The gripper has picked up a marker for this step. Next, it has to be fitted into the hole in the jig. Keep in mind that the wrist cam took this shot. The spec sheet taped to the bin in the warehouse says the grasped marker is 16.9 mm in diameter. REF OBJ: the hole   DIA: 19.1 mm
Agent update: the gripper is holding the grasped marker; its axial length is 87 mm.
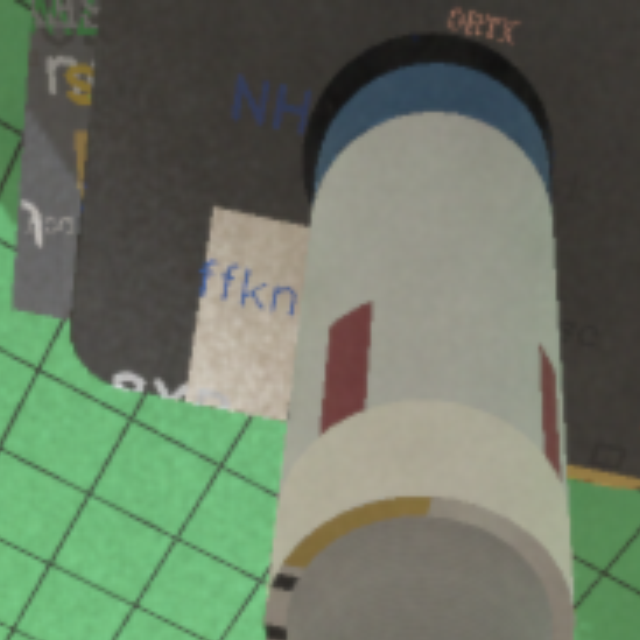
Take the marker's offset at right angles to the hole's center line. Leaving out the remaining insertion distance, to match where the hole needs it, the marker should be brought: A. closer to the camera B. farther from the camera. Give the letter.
B
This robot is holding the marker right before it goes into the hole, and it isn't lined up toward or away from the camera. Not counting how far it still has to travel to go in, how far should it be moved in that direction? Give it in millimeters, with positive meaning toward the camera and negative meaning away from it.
-2 mm
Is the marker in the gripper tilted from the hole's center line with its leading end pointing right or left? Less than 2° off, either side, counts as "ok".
ok
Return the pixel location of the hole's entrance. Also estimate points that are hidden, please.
[427, 165]
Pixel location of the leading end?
[432, 178]
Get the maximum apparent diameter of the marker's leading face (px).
206
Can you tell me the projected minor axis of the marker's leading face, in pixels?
201
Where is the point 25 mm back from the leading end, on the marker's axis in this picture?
[427, 357]
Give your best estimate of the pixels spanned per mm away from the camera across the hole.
13.3
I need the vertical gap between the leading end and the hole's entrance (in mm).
6
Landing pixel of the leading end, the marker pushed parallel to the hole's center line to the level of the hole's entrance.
[433, 141]
